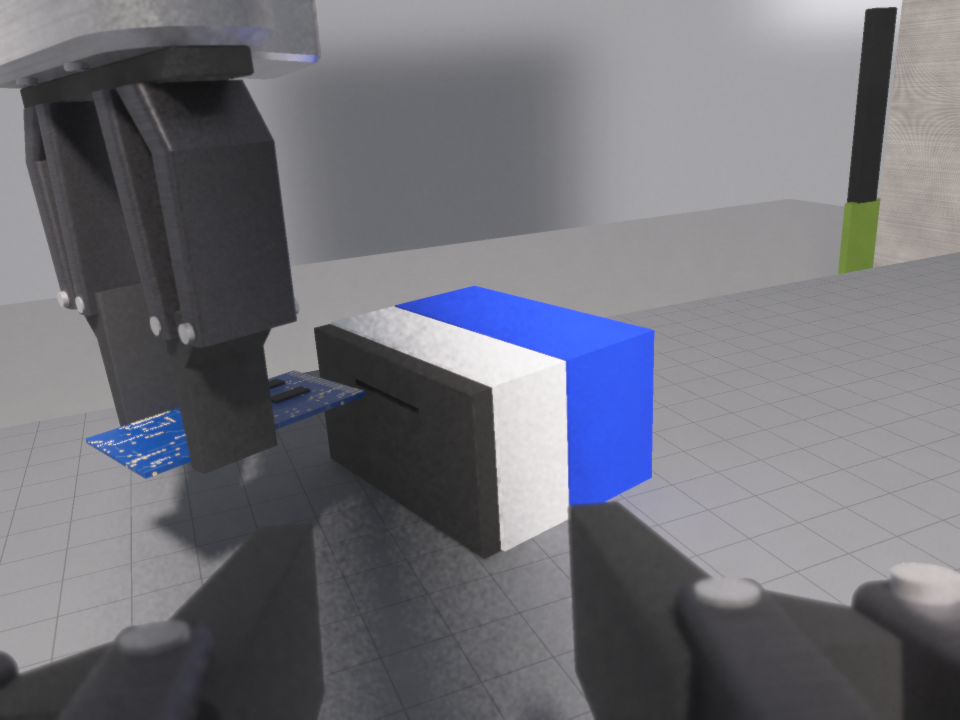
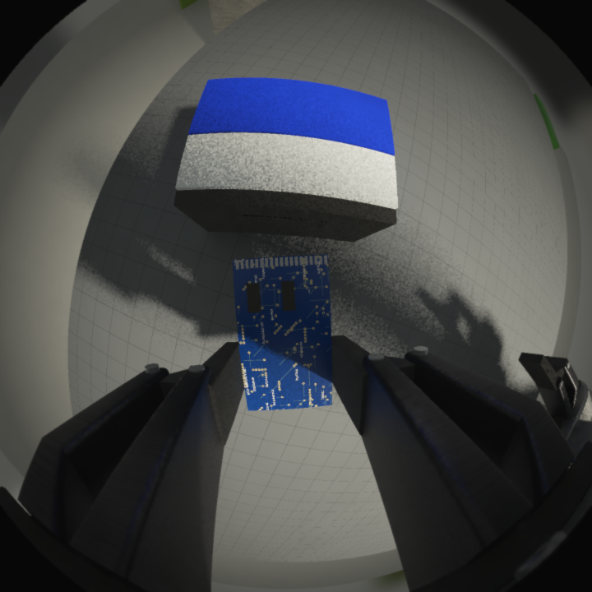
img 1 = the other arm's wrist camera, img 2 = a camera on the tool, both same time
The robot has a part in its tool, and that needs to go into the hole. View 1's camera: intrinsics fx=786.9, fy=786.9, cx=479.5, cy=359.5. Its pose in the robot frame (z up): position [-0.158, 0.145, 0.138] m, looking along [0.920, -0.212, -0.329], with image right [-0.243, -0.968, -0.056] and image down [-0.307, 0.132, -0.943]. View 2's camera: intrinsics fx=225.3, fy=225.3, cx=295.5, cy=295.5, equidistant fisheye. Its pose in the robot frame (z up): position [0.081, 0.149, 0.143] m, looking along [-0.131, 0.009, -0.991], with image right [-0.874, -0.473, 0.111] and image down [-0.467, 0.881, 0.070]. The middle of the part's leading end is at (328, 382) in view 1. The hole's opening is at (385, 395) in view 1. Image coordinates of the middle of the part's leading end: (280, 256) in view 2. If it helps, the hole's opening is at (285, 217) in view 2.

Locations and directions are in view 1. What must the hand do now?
Tilt the part's tail end 2.6° toward the top of the picture and 6.3° away from the viewer, pivoting on its tip. Roll it 2.6° clockwise, as seen from its tail end. Move the part 0.98 cm toward the bottom of the picture and 0.24 cm away from the viewer. Then slide it straight in.
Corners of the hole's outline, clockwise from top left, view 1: (355, 378), (418, 408), (419, 415), (355, 384)
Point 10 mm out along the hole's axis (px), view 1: (359, 404)
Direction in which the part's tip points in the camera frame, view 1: [0.70, -0.27, 0.66]
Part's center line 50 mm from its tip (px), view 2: (287, 373)
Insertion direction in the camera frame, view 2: [0.06, -1.00, -0.06]
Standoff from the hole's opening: 1.94 cm
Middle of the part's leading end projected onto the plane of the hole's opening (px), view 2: (283, 211)
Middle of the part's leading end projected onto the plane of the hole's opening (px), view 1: (380, 366)
